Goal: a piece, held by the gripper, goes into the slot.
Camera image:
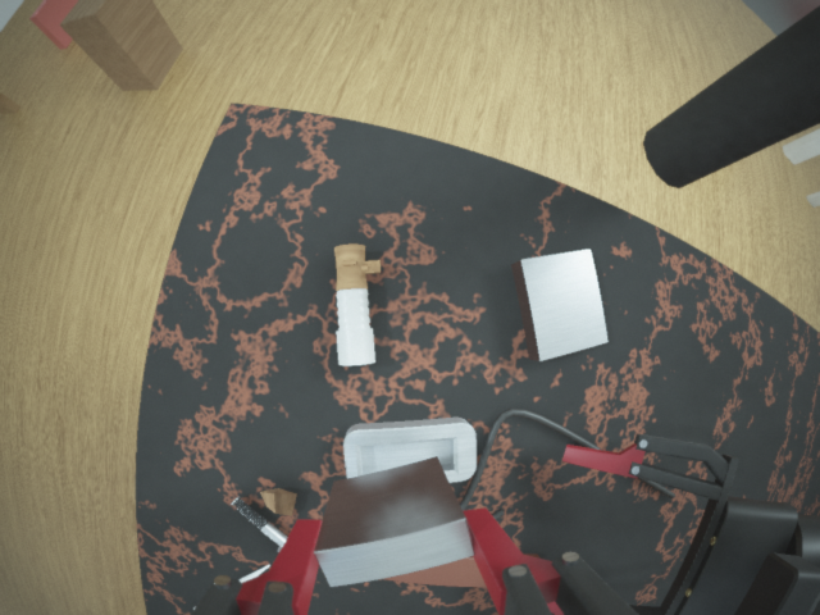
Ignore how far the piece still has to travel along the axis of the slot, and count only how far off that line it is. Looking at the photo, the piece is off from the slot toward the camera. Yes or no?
Yes

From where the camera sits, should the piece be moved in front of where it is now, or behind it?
behind

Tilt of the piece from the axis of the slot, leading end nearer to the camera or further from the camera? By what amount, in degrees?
0 degrees

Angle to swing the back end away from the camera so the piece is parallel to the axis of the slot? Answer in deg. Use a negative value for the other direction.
0
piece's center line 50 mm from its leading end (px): (394, 546)
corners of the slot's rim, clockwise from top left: (358, 447), (454, 440), (454, 471), (361, 478)
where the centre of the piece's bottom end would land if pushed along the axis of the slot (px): (388, 460)
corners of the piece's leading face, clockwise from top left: (335, 481), (436, 456), (443, 484), (345, 508)
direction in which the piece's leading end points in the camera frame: [-0.08, 0.06, 0.99]
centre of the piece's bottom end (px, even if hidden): (389, 484)
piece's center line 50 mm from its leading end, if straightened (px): (394, 546)

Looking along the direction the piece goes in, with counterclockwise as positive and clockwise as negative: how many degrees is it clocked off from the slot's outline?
12°

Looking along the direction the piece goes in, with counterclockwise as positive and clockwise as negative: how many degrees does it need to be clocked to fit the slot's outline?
-12°
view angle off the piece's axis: 25 degrees

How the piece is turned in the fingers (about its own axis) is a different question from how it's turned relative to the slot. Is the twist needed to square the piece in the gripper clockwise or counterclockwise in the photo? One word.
clockwise

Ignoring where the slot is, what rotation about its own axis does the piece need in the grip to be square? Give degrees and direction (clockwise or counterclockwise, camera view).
12° clockwise
